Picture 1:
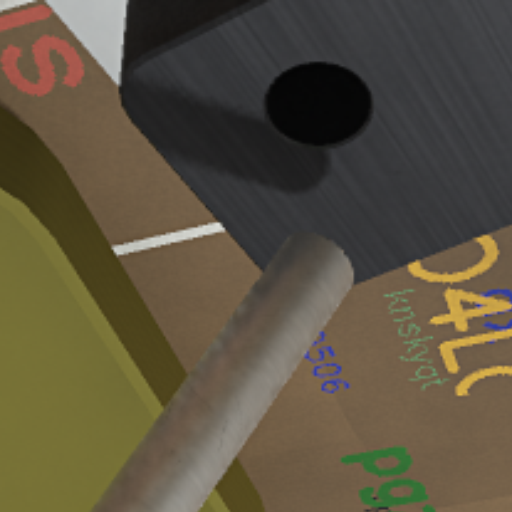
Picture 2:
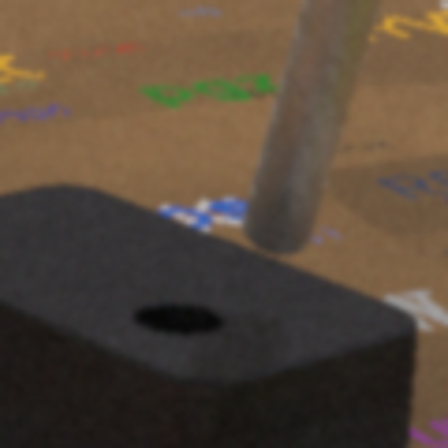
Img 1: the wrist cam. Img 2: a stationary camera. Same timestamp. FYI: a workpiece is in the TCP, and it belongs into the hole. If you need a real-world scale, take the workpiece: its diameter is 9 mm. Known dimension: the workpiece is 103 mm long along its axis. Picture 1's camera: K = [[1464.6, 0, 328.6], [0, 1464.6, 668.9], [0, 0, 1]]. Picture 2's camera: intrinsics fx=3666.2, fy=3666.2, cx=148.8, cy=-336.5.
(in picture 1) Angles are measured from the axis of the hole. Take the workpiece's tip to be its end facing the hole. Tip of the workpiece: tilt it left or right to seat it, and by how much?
Left by 28.3°
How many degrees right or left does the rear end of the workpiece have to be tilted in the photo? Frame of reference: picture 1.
28.3° right.
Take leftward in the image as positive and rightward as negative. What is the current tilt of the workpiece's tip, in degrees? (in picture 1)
-28.3°
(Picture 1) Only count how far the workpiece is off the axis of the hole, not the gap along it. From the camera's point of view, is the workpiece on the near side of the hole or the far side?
The far side.
